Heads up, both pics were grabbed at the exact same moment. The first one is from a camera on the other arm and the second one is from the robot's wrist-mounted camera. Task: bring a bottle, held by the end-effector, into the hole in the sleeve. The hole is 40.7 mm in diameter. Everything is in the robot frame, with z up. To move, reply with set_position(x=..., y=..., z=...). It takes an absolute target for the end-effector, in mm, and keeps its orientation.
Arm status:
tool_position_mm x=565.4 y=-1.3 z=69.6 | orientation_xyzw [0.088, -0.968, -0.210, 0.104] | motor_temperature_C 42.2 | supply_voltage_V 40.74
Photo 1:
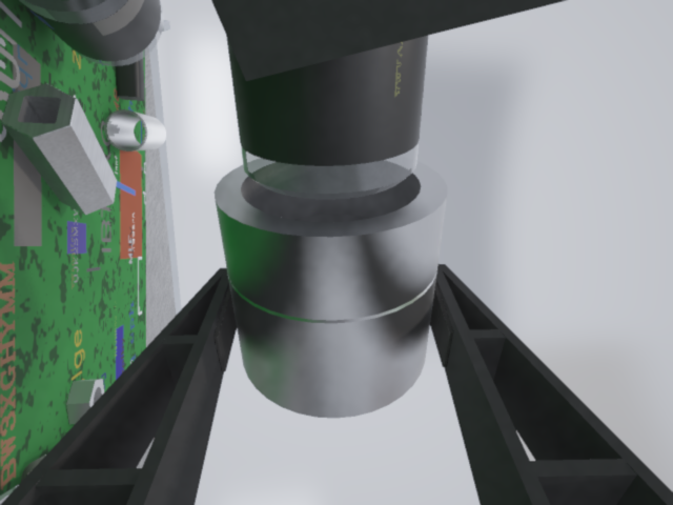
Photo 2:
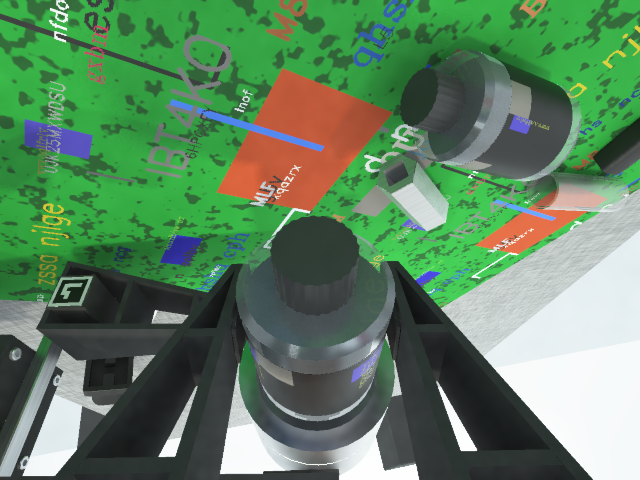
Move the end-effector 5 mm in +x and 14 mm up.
set_position(x=570.4, y=-1.3, z=83.6)

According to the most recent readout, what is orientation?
[0.088, -0.968, -0.210, 0.104]
